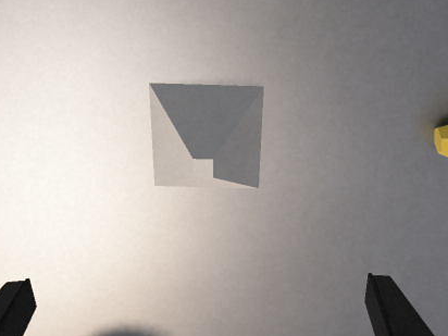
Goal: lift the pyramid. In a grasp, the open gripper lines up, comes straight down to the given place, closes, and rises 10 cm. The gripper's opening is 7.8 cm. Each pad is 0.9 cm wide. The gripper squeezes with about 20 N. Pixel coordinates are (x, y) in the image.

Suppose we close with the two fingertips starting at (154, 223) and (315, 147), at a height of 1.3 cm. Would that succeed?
No.
